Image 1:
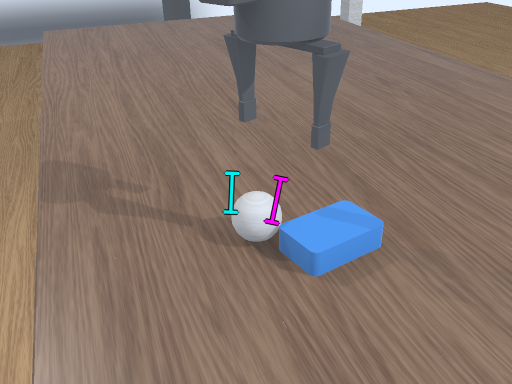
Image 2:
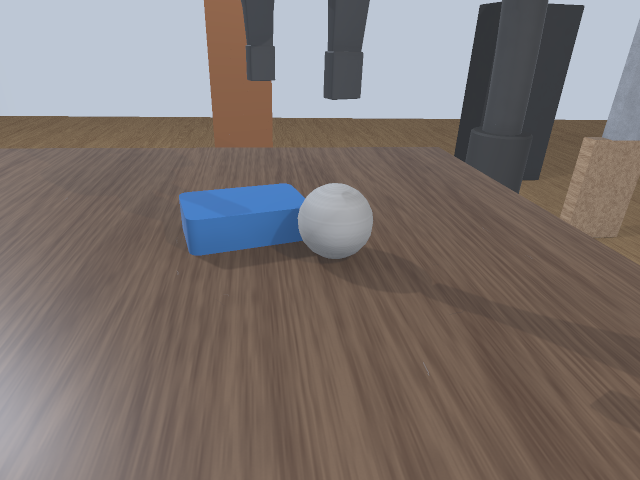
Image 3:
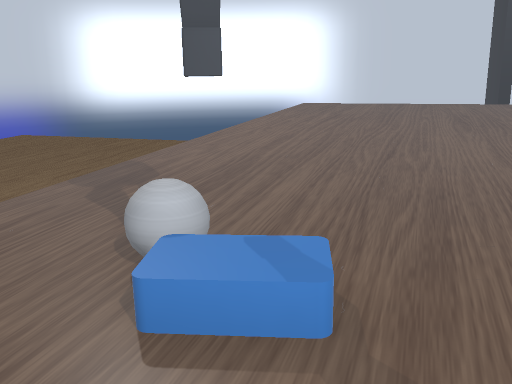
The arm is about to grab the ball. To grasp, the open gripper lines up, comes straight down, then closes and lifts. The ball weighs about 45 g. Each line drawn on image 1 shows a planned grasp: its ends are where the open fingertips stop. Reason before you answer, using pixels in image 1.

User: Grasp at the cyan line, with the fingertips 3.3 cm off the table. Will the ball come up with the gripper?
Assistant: Open fingertips: [232, 173] and [230, 212]
Way in: a finger hits the ball at [238, 203].
Answer: No.
